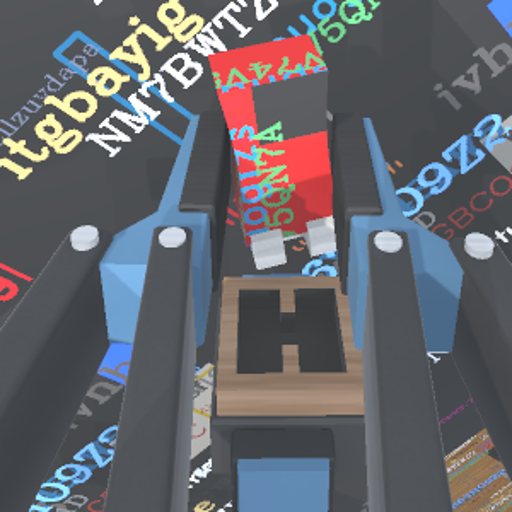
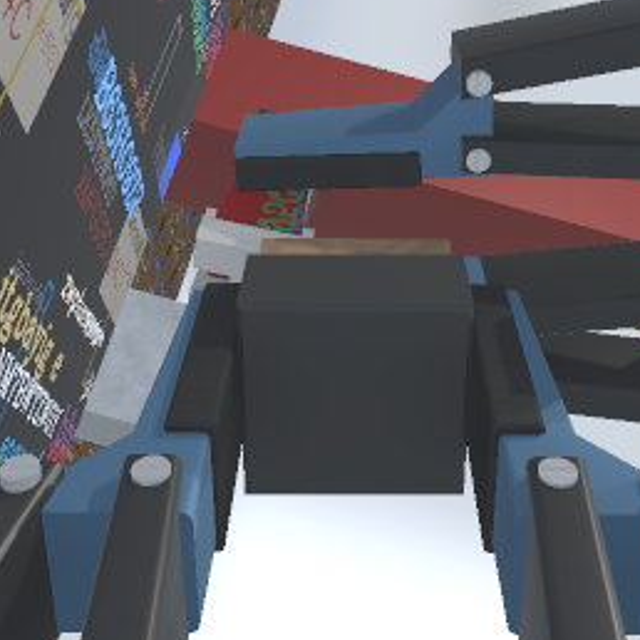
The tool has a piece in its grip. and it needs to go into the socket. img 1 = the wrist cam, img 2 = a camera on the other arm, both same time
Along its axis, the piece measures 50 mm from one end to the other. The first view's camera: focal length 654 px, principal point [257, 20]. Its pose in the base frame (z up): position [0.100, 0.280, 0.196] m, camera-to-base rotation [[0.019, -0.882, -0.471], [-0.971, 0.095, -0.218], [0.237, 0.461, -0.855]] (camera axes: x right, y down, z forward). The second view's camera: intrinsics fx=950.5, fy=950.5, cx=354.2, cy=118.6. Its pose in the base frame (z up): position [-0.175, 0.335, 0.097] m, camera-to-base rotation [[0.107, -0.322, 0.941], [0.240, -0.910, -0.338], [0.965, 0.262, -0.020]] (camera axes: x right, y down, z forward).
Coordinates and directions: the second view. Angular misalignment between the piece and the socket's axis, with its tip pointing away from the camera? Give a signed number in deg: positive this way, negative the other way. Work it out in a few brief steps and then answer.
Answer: Tip at [244, 292]
30 mm back along its center line: [272, 204]
If it were straight, that would be at [259, 219]
The difference has a component of 16.6 px toward the camera
At about 4.24 px/mm, that's 16.6 / 4.24 = 3.9 mm
Its back end leans asin(3.9 / 30) = 7° that way, so its tip points away from the camera
Final answer: 7

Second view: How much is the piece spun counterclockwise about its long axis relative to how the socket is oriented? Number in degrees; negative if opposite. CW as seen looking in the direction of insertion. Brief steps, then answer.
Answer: Across its tip, its midline runs from [192, 281] to [296, 303]
Matched to the socket, that would run from [192, 289] to [296, 295]
So it's rolled about 11° counterclockwise
Final answer: 11

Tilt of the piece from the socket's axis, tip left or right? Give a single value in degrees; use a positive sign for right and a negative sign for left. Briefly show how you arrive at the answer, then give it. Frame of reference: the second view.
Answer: Tip at [244, 292]
30 mm back along its center line: [272, 204]
If it were straight, that would be at [259, 219]
The difference has a component of 11.7 px right
At about 4.71 px/mm, that's 11.7 / 4.71 = 2.5 mm
Its back end leans asin(2.5 / 30) = 5° that way, so its tip points left
Final answer: -5

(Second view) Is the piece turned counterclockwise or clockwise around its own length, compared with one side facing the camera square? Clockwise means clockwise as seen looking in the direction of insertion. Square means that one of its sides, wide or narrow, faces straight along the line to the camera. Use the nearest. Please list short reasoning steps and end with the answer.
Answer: Across its tip, its midline runs from [192, 281] to [296, 303]
Square to the camera, that would run from [193, 276] to [294, 308]
So it's rolled about 7° clockwise
Final answer: Clockwise

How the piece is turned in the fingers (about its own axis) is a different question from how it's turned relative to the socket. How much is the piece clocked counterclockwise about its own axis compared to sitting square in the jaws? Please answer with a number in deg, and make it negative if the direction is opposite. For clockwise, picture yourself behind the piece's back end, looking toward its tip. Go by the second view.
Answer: 13

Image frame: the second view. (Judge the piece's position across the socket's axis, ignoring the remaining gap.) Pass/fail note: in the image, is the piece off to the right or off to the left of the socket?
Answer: Off to the left

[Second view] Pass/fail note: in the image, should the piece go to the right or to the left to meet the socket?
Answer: To the right

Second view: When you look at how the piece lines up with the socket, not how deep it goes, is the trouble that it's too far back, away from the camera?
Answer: Yes

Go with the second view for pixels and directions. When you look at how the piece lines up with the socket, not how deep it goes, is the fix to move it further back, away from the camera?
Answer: No
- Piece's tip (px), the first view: [289, 230]
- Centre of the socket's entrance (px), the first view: [289, 327]
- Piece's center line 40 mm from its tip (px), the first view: [270, 98]
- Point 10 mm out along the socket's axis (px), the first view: [289, 294]
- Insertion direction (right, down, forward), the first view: [0.01, 0.93, 0.38]
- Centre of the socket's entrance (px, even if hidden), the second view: [355, 319]
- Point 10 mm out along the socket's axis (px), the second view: [355, 289]
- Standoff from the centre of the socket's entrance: 10.5 mm
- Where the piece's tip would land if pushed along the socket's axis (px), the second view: [237, 323]
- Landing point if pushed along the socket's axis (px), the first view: [288, 263]

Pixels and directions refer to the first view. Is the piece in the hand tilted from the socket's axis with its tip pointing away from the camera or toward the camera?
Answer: Away

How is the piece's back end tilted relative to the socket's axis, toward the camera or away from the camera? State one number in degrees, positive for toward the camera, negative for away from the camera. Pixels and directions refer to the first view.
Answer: 6

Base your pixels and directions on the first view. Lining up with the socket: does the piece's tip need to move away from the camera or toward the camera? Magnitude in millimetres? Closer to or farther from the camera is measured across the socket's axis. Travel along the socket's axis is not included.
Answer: Toward, 20.4 mm

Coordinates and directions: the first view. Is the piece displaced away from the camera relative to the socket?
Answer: Yes
